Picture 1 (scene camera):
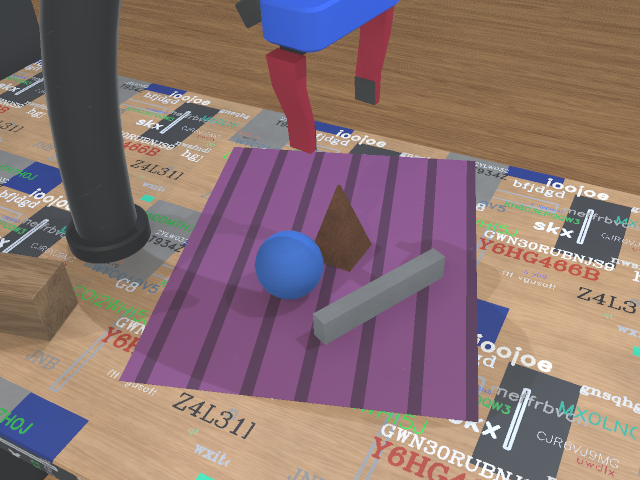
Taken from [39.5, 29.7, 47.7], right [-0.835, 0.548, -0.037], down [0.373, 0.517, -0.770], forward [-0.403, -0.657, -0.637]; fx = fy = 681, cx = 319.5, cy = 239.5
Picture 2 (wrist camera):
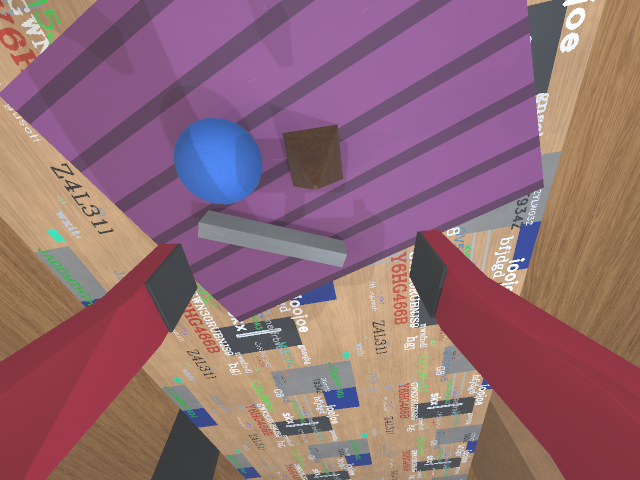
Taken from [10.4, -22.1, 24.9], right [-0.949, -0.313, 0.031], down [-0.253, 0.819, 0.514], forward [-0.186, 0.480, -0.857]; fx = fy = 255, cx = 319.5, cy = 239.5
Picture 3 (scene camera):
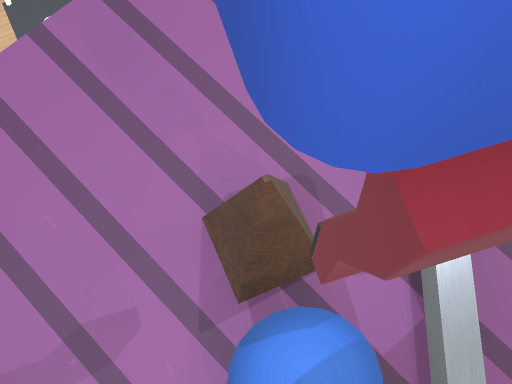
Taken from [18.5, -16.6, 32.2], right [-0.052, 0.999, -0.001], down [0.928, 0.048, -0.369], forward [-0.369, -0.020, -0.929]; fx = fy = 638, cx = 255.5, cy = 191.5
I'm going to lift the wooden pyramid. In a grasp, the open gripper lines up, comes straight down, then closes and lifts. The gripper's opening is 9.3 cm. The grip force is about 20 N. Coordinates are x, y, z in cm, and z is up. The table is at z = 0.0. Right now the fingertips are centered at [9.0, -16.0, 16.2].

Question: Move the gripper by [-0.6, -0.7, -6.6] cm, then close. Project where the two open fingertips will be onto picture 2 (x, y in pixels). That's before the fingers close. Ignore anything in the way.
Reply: [243, 196] and [390, 188]

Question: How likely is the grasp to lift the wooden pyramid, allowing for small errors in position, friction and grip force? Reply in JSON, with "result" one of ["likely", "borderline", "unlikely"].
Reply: {"result": "unlikely"}
